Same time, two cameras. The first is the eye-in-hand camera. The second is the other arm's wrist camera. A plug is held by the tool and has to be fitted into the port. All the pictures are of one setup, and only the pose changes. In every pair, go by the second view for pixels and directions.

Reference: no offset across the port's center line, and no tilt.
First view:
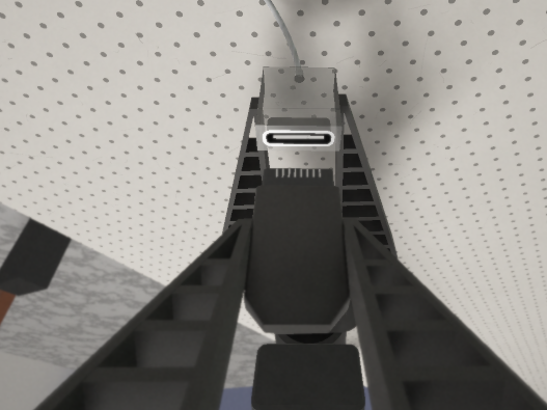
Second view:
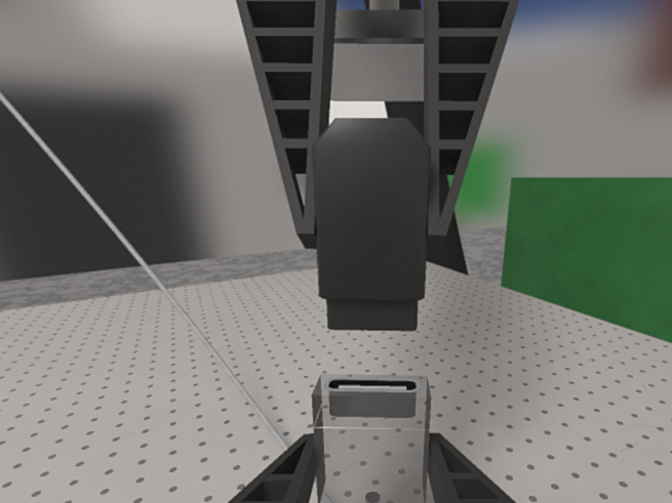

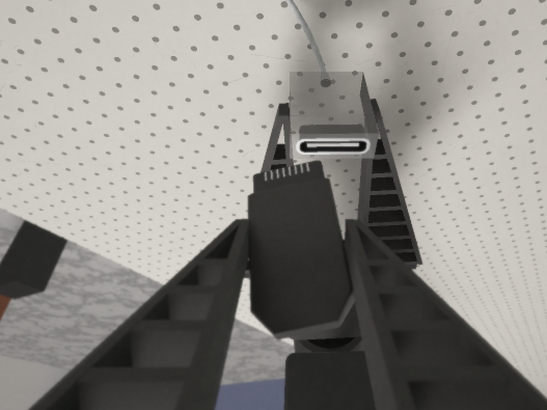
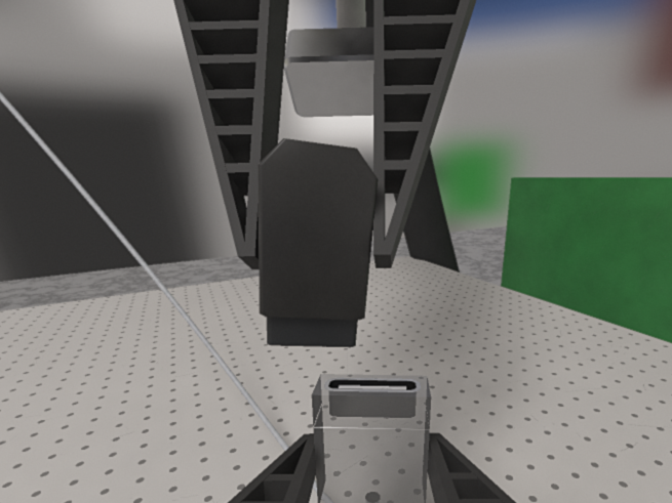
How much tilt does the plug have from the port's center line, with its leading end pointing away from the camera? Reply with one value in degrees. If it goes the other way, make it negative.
+3
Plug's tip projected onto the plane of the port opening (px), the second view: [314, 382]
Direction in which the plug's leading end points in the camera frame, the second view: [-0.11, 0.93, 0.35]

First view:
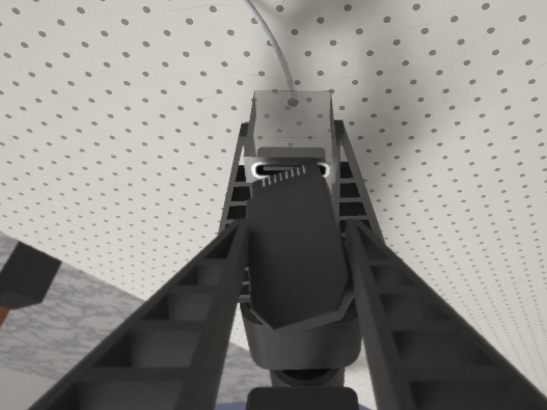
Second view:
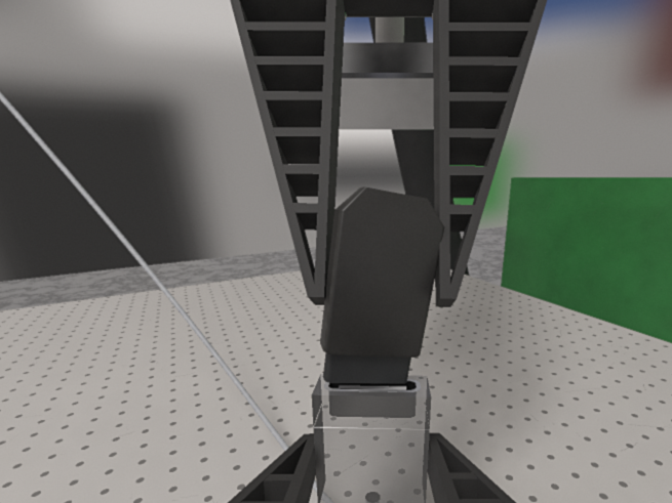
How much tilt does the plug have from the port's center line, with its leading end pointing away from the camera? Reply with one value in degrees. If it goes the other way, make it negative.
-2
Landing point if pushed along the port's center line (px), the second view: [365, 385]
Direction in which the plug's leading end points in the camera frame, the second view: [-0.15, 0.95, 0.27]

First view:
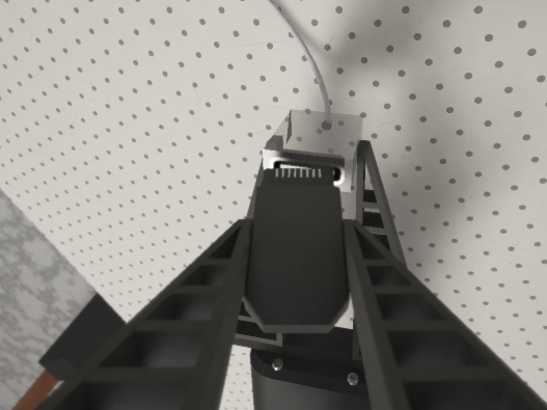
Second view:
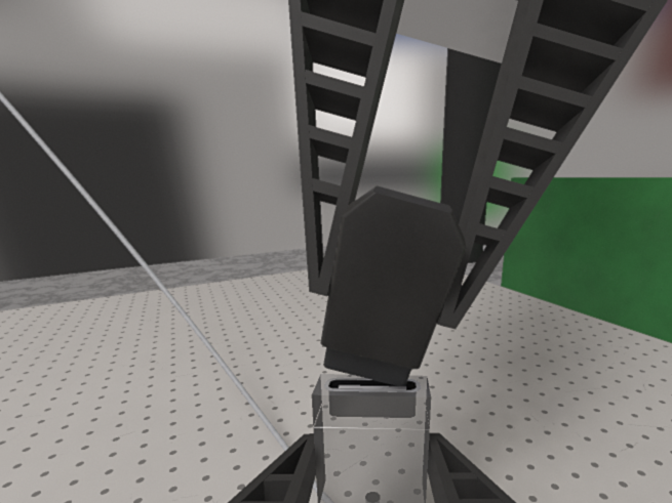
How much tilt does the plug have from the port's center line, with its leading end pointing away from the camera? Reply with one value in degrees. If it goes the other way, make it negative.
+19
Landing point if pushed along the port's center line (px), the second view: [365, 383]
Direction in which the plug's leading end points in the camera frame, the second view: [-0.23, 0.79, 0.57]

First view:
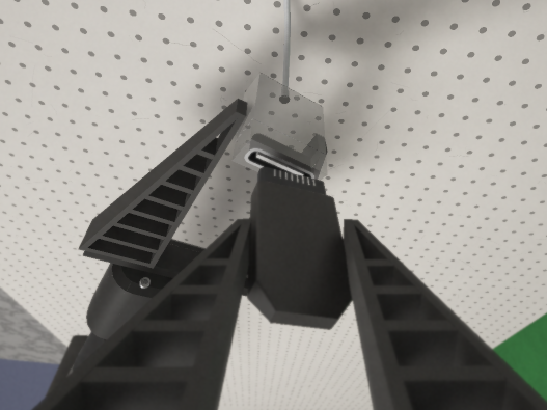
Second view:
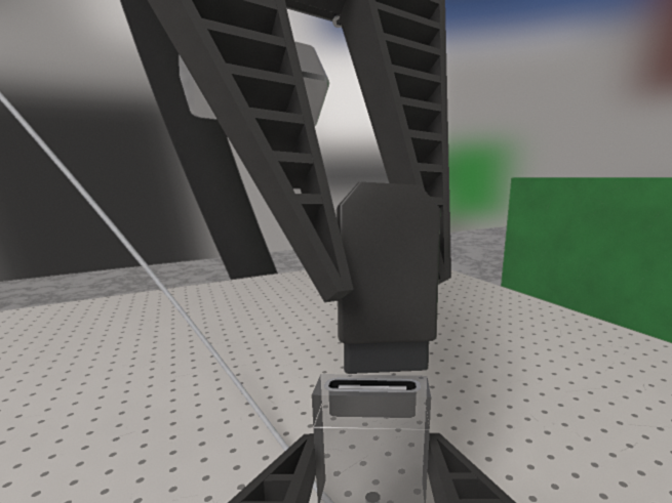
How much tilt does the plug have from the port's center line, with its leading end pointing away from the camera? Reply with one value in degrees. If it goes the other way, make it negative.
-9
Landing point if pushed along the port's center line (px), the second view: [386, 382]
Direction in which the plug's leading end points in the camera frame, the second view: [-0.01, 0.99, 0.15]

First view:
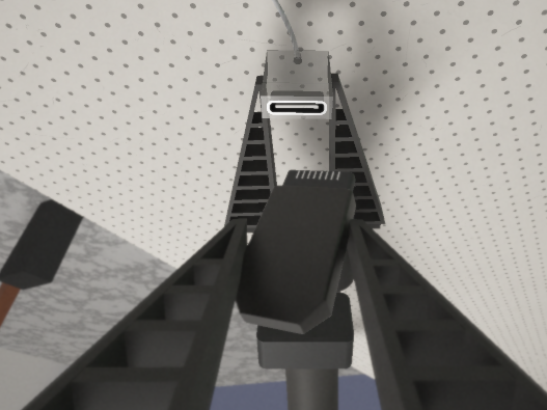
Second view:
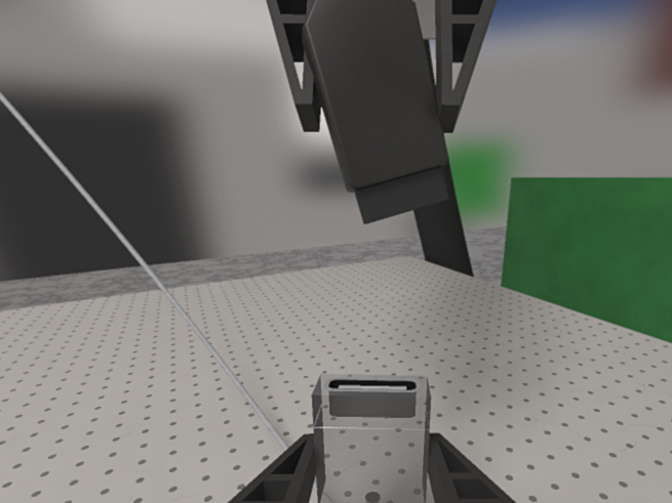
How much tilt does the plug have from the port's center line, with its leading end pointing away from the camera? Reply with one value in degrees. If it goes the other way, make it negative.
-1
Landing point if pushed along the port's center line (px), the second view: [402, 372]
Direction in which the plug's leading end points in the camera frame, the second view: [0.27, 0.92, 0.28]
